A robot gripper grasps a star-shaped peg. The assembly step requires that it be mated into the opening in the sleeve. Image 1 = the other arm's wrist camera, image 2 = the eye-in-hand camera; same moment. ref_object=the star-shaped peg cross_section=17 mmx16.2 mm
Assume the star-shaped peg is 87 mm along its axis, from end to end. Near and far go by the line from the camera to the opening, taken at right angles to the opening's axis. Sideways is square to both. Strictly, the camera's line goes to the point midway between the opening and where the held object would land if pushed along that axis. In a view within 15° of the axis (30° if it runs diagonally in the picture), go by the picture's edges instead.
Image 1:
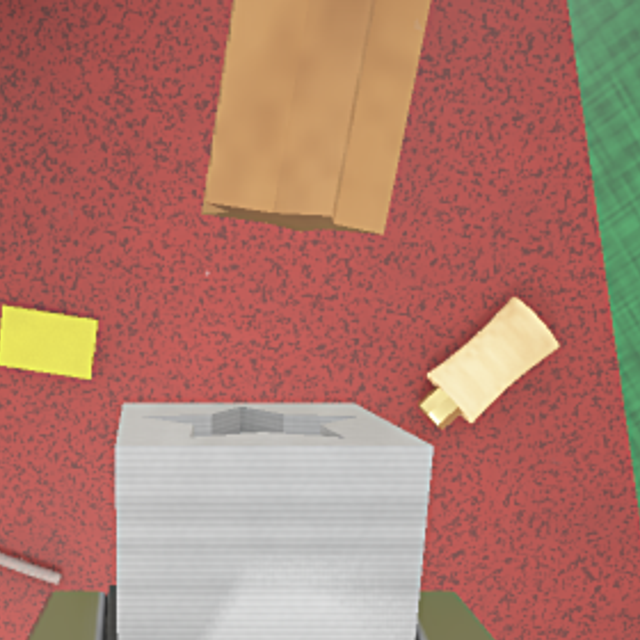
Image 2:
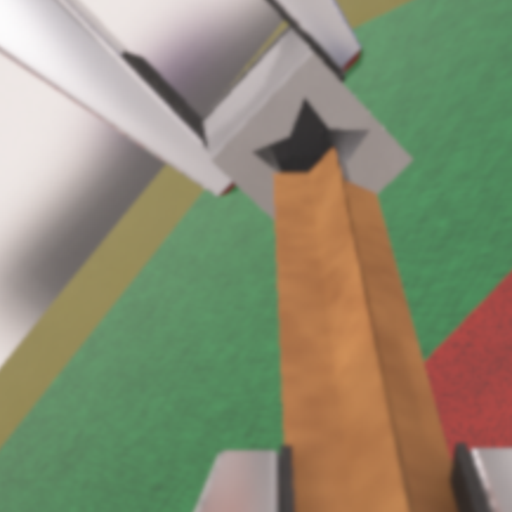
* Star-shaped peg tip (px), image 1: (284, 220)
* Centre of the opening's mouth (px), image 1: (254, 421)
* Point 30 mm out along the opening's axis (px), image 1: (266, 68)
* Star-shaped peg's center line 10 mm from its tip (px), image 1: (305, 97)
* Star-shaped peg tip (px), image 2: (321, 199)
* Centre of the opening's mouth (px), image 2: (313, 160)
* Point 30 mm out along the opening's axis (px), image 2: (343, 213)
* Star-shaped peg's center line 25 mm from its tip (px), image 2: (331, 271)
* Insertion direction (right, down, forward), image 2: [-0.11, -0.48, 0.87]
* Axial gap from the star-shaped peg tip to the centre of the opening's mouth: 17.9 mm
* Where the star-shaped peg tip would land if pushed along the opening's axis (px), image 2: (305, 168)
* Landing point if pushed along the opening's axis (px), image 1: (275, 421)

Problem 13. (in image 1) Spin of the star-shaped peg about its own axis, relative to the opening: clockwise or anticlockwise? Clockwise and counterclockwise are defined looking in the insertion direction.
Clockwise

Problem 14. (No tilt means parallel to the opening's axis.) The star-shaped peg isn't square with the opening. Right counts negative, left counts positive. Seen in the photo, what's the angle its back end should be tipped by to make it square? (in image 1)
7.7°

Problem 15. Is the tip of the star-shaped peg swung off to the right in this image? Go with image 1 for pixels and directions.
No.

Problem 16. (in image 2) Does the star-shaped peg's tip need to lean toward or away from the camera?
It needs to lean away from the camera.

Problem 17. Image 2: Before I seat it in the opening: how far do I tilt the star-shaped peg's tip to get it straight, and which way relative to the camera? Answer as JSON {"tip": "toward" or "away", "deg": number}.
{"tip": "away", "deg": 2.5}
